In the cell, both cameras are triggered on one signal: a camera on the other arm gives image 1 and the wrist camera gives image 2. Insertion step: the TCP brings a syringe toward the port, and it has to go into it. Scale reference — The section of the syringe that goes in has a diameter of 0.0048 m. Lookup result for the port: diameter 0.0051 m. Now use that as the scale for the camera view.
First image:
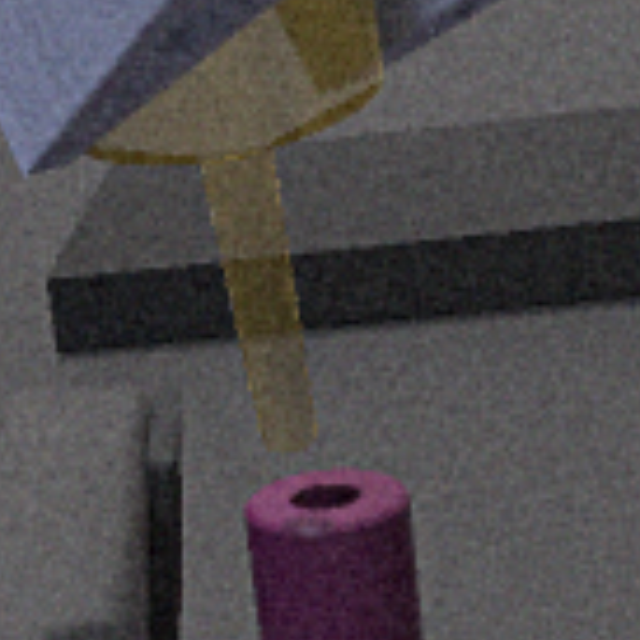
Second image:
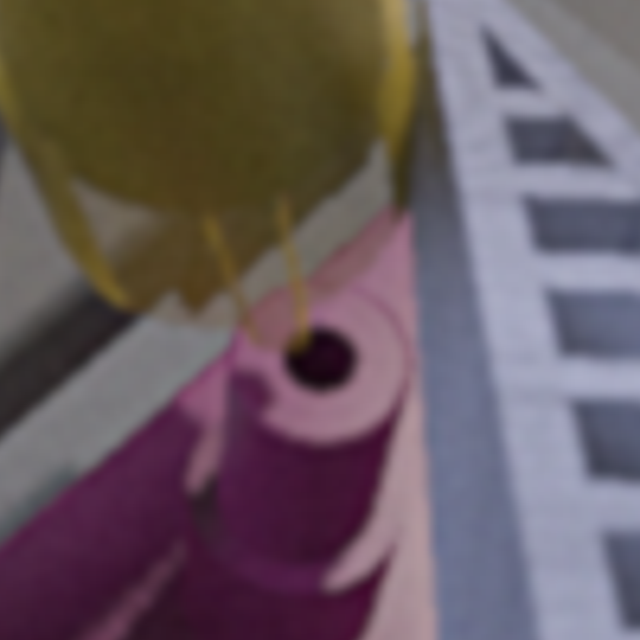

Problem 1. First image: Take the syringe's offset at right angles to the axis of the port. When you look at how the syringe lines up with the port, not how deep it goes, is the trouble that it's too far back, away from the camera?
No
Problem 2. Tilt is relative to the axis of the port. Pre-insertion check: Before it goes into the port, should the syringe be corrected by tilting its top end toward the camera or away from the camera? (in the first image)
Its top end should be tilted 9° away from the camera.
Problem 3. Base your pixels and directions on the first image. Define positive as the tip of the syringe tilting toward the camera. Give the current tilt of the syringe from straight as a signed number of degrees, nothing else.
-9
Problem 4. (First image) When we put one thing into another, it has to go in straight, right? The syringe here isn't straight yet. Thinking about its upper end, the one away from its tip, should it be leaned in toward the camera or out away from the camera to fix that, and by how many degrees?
Out away from the camera, 9 degrees.
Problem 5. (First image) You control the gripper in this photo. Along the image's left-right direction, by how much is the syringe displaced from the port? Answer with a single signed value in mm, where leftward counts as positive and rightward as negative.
+2 mm
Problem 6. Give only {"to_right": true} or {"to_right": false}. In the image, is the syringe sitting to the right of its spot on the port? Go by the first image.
{"to_right": false}
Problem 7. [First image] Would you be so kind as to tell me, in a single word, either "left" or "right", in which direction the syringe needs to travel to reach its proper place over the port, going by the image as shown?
right
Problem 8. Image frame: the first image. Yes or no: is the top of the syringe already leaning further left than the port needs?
yes
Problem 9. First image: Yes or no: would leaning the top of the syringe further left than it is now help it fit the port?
no
